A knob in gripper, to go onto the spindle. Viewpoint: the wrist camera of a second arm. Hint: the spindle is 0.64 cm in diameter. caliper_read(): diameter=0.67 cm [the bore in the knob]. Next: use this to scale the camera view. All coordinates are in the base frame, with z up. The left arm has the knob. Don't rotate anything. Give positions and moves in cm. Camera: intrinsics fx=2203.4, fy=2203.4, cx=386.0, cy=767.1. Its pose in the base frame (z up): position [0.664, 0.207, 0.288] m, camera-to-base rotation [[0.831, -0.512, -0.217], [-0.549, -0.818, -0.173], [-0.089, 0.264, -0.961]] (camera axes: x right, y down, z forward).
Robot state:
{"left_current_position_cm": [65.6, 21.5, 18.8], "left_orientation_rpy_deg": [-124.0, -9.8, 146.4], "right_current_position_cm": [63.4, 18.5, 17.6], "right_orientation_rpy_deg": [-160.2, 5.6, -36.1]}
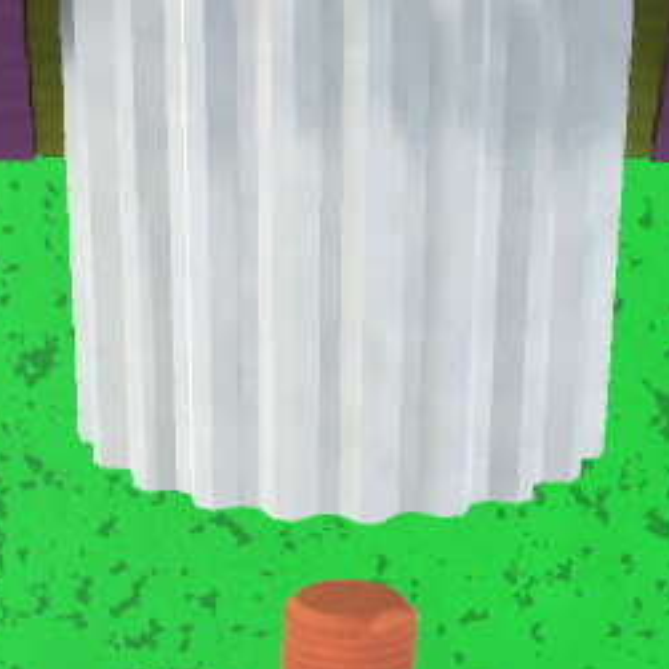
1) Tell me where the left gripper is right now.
[65.6, 21.5, 18.8]
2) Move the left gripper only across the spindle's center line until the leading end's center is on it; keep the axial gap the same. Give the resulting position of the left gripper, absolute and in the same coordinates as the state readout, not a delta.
[65.7, 21.5, 18.7]
